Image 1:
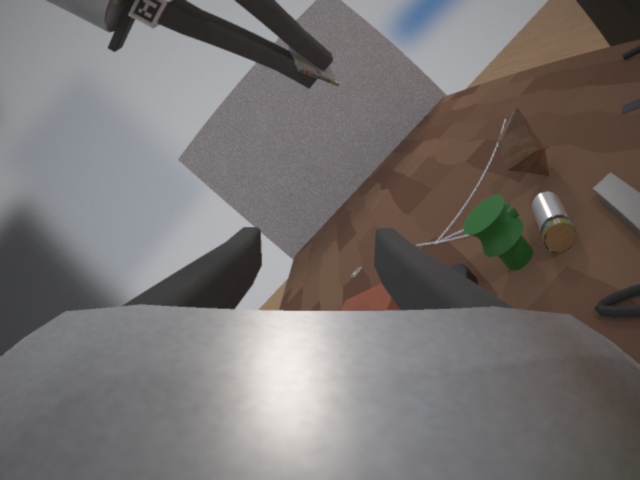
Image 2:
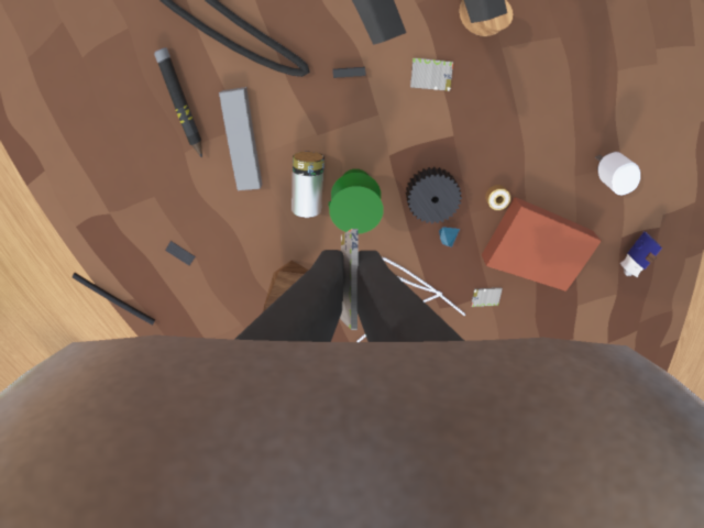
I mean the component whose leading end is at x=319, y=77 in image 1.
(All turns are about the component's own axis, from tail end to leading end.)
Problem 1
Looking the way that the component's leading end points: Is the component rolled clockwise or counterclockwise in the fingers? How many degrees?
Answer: clockwise, 9 deg
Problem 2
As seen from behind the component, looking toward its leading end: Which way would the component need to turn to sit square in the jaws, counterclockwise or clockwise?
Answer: counterclockwise
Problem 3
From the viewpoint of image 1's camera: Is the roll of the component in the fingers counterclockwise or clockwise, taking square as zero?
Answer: counterclockwise
